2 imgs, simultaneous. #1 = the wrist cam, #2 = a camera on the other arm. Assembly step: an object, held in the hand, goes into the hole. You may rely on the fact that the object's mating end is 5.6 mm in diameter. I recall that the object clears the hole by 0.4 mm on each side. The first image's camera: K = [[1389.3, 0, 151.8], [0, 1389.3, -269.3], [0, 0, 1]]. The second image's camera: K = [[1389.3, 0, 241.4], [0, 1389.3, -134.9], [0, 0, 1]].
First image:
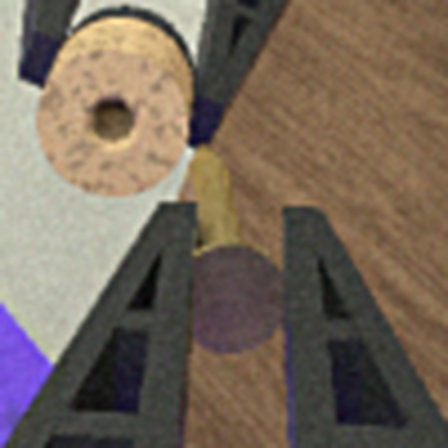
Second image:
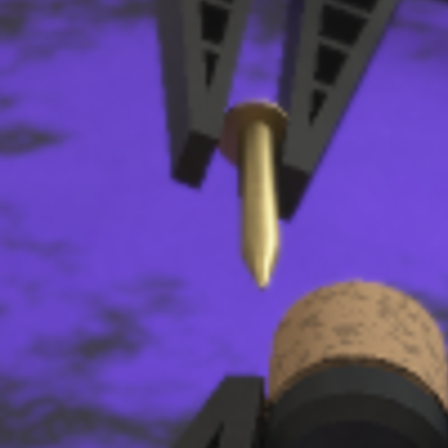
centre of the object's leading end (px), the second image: (262, 289)
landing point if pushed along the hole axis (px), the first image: (204, 127)
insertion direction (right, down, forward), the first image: [0.07, -0.09, 0.99]
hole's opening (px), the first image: (111, 123)

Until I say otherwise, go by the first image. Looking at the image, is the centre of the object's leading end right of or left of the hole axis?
right

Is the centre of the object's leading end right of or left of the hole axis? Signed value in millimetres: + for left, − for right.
-13.1
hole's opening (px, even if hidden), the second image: (357, 358)

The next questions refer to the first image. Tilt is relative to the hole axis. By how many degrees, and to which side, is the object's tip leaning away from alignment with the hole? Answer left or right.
6.0 degrees, left

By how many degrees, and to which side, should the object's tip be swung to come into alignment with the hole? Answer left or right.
6.0 degrees, right
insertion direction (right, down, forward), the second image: [-0.08, 0.26, -0.96]
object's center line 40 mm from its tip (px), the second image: (254, 140)
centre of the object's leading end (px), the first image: (202, 148)
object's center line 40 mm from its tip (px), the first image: (228, 291)
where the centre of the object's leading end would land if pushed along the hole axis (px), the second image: (257, 323)
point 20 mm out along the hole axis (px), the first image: (96, 181)
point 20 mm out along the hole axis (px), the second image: (358, 272)

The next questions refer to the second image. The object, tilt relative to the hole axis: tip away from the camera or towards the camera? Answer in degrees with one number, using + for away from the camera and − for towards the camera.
1.9

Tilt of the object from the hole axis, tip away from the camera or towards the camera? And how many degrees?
away, 1.9°
